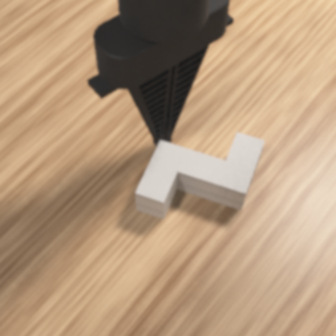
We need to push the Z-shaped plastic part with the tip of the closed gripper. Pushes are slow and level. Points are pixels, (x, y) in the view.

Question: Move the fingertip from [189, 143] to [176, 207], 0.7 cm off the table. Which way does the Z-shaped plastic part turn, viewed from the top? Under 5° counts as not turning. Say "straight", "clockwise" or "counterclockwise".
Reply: counterclockwise
